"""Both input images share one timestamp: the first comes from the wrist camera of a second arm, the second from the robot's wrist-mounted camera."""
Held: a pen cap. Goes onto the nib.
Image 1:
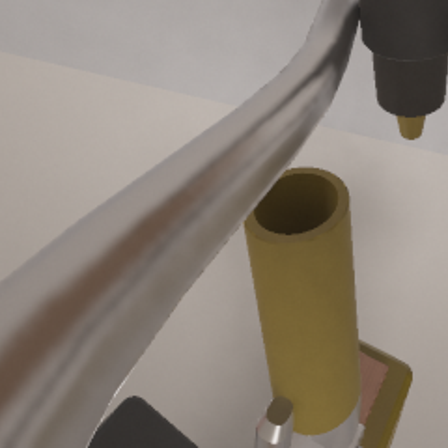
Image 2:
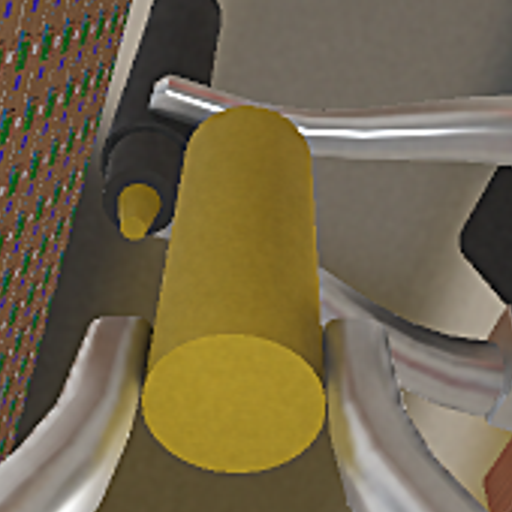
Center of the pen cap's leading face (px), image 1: [296, 201]
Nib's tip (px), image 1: [411, 132]
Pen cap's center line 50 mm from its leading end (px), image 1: [317, 382]
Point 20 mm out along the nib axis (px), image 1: [411, 212]
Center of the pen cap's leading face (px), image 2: [248, 164]
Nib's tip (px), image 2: [133, 228]
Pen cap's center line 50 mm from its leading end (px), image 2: [234, 394]
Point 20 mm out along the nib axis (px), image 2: [115, 302]
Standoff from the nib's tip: 5.2 mm
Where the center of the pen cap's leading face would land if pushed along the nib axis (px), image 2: [249, 147]
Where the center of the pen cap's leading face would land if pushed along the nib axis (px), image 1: [293, 178]
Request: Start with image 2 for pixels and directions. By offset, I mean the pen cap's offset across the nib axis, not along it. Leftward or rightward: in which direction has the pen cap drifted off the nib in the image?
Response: Rightward
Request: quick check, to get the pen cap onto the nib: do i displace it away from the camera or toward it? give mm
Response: away from the camera, 17.2 mm
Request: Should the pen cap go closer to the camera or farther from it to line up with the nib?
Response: Farther
